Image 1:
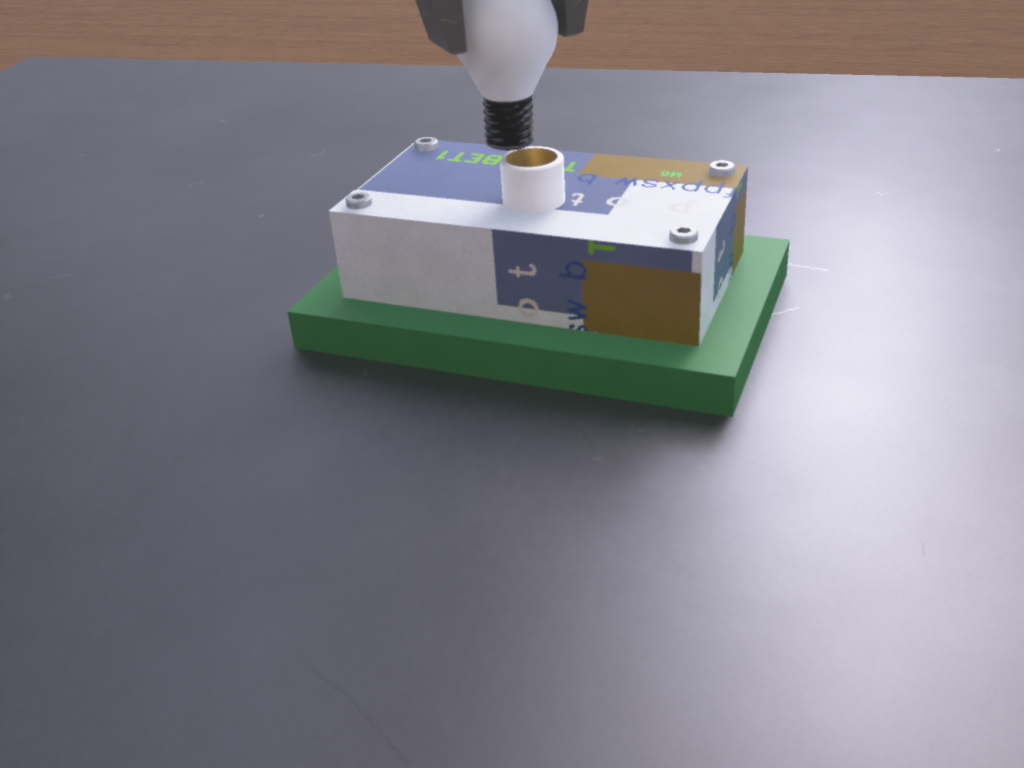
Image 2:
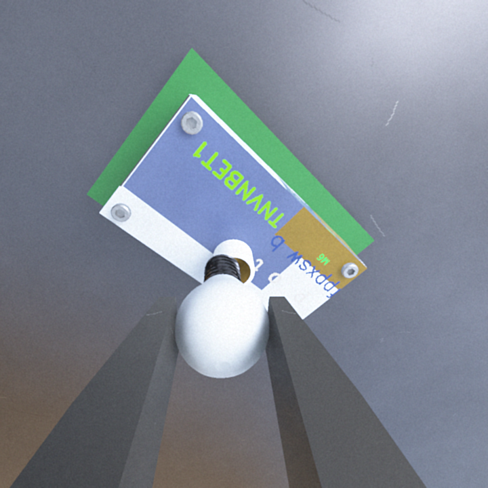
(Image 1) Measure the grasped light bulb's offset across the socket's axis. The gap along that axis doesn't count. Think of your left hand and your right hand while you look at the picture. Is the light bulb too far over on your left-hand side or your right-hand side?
It's too far over on the left-hand side.

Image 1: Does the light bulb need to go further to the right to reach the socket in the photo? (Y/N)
Y

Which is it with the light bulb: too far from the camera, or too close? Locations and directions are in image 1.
Too far from the camera, 2.3 mm.
